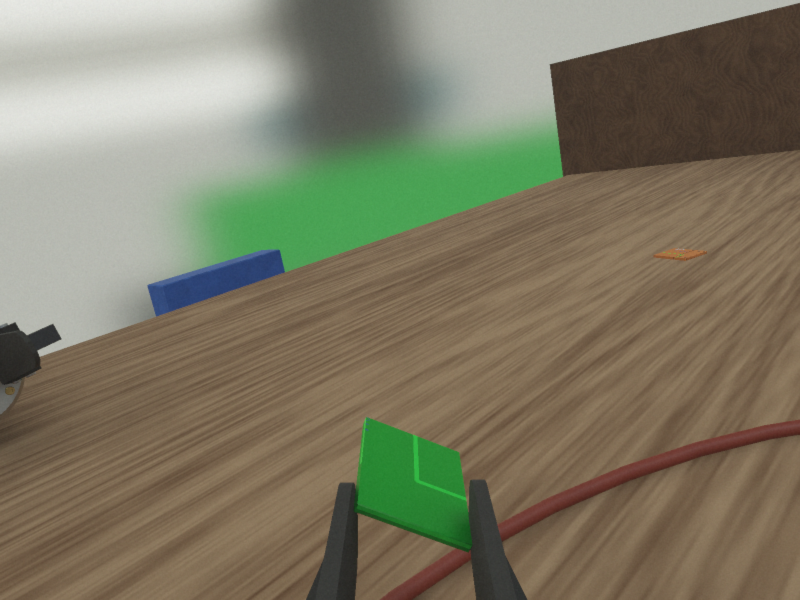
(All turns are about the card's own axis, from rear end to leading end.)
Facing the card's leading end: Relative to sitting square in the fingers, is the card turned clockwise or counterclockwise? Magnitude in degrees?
25° counterclockwise

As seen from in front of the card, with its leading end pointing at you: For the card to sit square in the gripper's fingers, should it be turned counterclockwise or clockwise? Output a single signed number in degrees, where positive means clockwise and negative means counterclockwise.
25

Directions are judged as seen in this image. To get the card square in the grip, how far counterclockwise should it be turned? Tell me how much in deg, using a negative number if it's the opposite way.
25

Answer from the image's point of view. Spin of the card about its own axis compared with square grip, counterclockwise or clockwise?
clockwise
